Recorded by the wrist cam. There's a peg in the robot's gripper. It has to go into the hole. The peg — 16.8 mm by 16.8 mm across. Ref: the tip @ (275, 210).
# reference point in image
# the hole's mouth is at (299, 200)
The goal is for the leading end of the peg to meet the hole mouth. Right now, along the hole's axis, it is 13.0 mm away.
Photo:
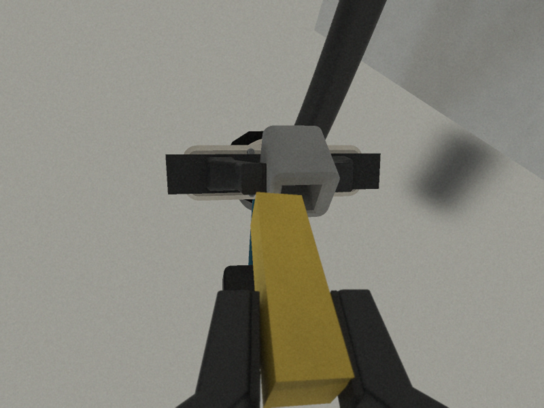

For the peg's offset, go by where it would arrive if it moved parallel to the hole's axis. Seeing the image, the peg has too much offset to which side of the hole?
The left
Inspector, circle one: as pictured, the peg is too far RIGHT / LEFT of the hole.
Left
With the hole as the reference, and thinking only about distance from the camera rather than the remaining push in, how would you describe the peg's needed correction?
Further from the camera
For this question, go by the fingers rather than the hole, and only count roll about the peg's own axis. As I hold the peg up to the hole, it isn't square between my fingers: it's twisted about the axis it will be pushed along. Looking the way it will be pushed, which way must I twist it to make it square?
Counterclockwise
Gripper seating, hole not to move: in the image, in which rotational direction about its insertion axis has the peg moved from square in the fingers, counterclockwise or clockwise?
Clockwise
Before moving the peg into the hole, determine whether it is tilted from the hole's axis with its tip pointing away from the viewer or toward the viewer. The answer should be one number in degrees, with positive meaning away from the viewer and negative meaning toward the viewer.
9
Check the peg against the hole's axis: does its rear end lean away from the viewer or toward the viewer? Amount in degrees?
toward, 9°
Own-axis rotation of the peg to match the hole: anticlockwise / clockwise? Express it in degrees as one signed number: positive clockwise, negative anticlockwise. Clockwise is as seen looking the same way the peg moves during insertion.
-6
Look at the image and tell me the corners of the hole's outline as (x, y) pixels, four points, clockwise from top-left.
(282, 187), (323, 186), (314, 211), (277, 213)
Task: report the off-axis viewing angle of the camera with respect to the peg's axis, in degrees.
43°
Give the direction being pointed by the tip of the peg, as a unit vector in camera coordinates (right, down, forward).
[-0.11, -0.65, 0.75]
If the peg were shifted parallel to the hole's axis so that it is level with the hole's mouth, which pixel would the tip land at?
(270, 186)
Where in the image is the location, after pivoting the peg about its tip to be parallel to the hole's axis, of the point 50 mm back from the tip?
(299, 355)
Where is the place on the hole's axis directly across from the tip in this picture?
(305, 224)
